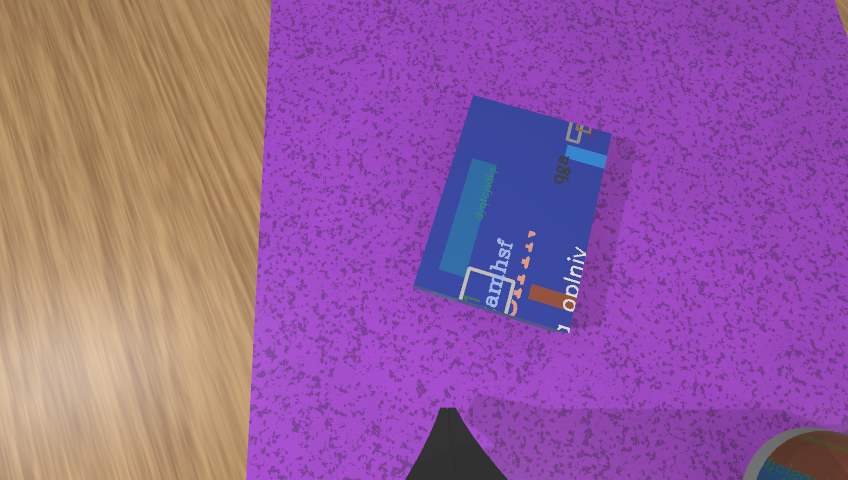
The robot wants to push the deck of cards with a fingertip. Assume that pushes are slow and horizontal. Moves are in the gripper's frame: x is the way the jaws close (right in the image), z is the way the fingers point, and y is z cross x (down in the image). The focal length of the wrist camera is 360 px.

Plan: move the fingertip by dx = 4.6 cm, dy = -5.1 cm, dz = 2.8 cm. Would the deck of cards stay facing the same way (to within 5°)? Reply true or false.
false
